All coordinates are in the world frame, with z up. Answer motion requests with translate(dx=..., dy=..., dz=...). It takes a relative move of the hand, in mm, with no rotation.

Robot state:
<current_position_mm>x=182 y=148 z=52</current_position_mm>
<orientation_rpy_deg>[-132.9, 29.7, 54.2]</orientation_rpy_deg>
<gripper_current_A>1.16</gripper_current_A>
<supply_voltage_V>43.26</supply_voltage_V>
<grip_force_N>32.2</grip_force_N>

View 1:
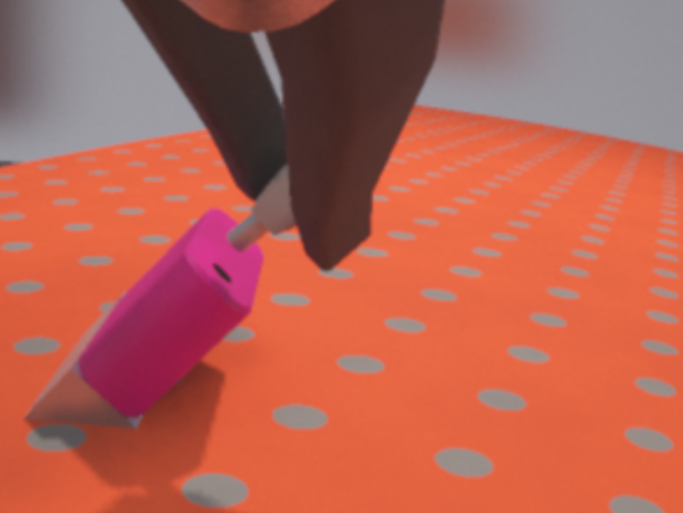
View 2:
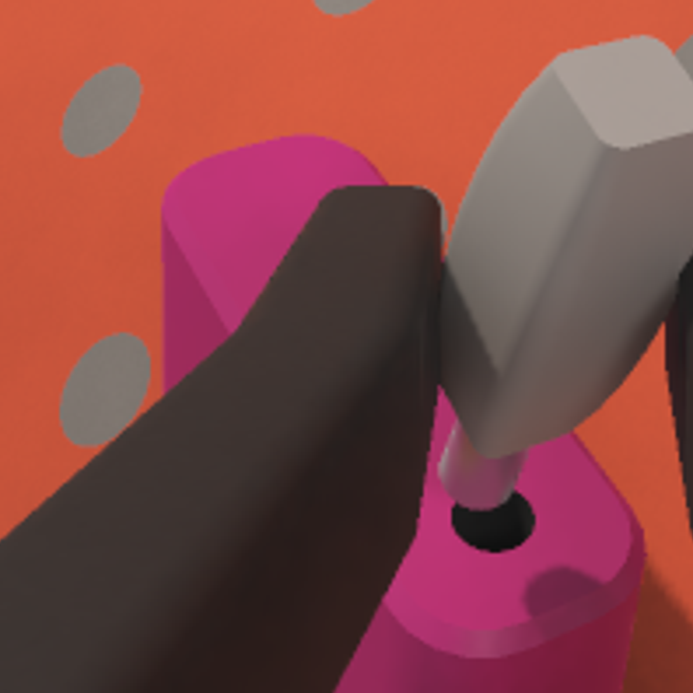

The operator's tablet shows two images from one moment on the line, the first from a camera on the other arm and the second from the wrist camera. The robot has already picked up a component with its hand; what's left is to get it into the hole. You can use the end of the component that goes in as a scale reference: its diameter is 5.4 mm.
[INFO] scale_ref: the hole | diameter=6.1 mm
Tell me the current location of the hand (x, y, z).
x=182 y=148 z=52

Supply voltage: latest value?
43.26 V
